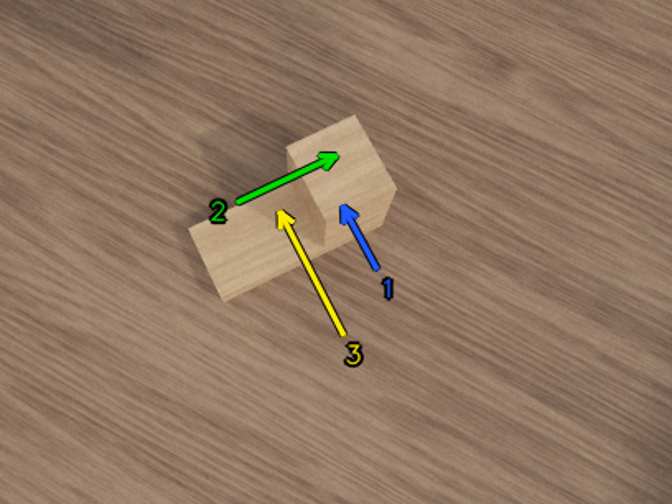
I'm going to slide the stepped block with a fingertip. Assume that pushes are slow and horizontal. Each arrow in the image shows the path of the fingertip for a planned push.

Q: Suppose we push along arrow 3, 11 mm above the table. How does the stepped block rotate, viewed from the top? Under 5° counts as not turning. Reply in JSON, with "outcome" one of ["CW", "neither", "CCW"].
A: {"outcome": "CW"}
